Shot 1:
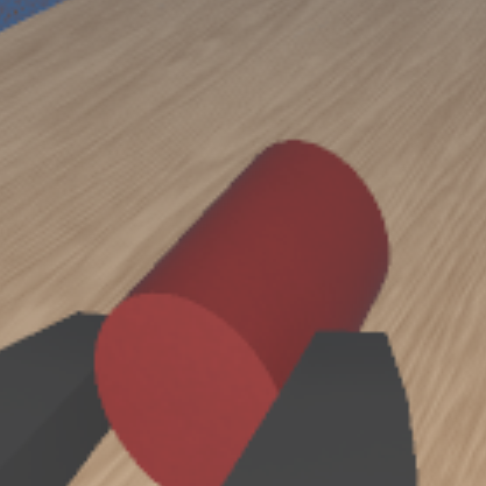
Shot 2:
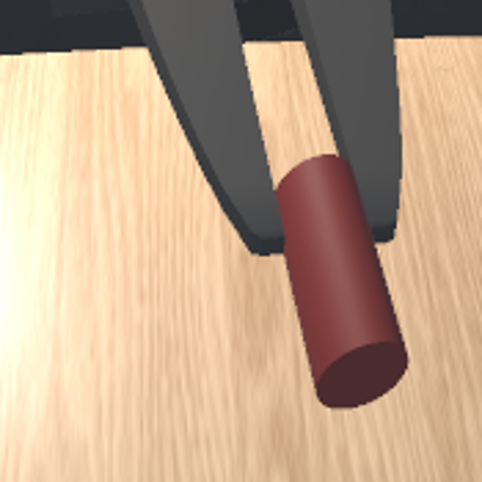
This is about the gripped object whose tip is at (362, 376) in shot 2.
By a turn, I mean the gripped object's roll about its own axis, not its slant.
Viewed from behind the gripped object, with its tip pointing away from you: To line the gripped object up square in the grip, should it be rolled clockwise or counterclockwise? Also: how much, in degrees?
Clockwise, 21 degrees
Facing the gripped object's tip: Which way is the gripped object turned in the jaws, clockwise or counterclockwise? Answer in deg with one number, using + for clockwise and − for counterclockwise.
21
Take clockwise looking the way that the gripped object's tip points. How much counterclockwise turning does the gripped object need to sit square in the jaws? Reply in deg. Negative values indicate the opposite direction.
-21
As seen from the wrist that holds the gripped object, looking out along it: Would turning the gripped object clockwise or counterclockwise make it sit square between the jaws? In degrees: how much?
Clockwise, 21 degrees
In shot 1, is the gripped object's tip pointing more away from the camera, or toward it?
Away
